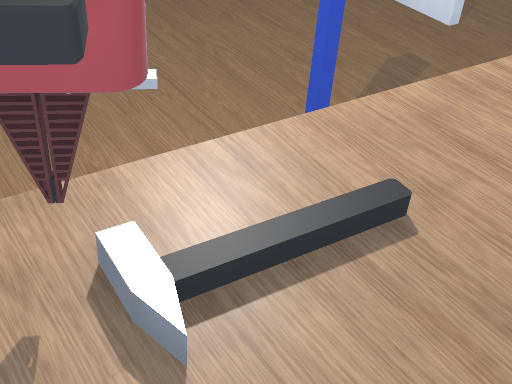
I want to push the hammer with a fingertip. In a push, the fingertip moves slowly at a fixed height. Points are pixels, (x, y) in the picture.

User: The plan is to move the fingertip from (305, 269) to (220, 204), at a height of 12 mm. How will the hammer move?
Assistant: It slides, and turns counterclockwise by about 45° (seen from above).
